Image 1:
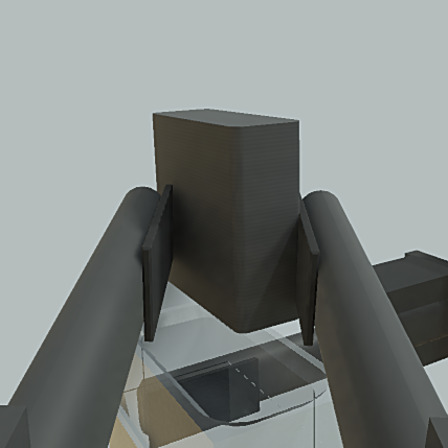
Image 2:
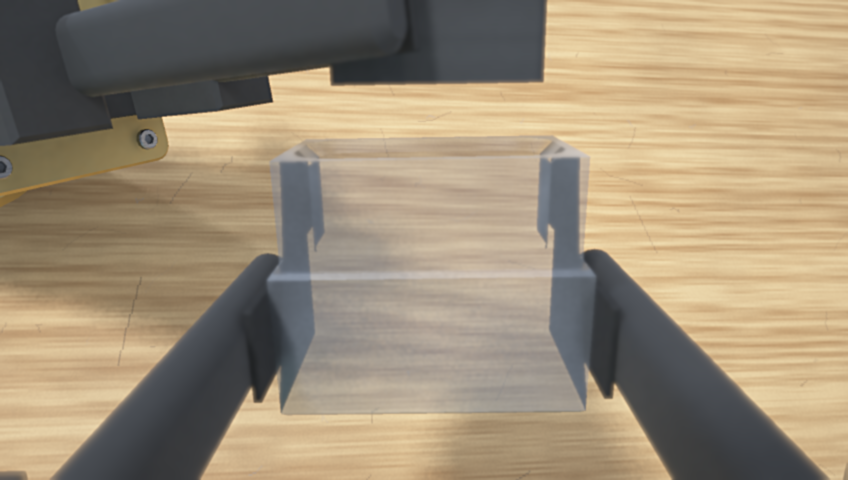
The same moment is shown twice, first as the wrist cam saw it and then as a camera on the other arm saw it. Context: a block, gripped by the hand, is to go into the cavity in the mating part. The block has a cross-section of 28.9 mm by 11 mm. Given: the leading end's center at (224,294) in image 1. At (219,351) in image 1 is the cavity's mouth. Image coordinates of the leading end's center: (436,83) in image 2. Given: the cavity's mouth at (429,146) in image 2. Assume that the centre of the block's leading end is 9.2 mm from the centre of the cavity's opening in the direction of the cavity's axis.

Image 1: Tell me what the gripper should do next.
It's lined up and straight, so push it straight in.
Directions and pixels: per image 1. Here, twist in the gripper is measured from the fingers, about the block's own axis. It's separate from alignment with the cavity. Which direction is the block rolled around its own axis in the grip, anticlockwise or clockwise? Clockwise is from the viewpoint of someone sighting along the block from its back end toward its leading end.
anticlockwise
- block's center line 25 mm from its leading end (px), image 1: (219,141)
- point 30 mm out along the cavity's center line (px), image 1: (212,171)
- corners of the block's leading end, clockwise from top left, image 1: (159,274), (213,263), (304,318), (239,335)
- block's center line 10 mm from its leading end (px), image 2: (435,7)
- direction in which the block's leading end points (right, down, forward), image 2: [0.02, 0.95, 0.30]
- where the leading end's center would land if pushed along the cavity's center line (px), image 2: (437,148)
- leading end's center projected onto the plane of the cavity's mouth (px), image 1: (226,345)
